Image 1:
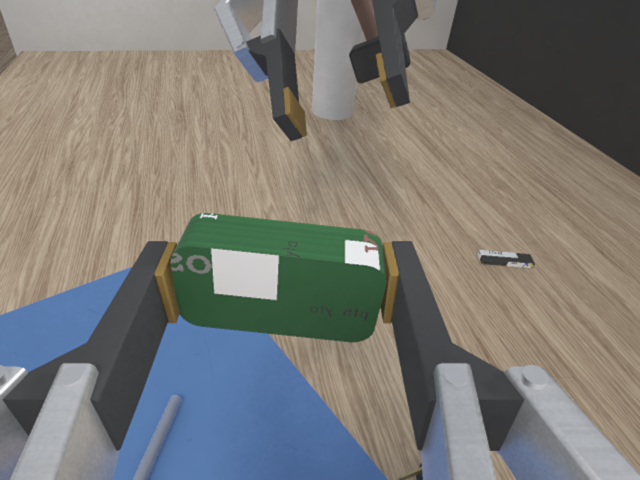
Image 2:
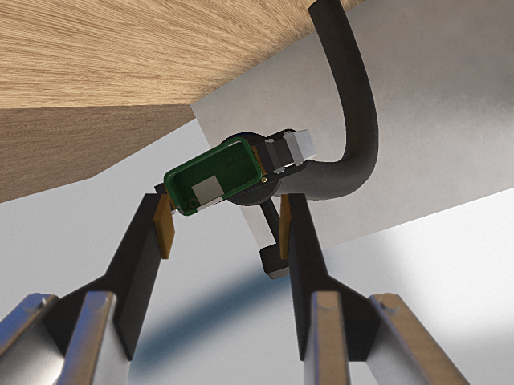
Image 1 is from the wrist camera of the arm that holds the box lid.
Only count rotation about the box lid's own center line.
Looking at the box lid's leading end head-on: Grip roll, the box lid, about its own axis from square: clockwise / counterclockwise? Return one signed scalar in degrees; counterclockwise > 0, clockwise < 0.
5
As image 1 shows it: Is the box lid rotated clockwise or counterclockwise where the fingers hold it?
Clockwise
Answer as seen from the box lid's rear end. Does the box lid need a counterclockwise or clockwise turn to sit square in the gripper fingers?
Counterclockwise
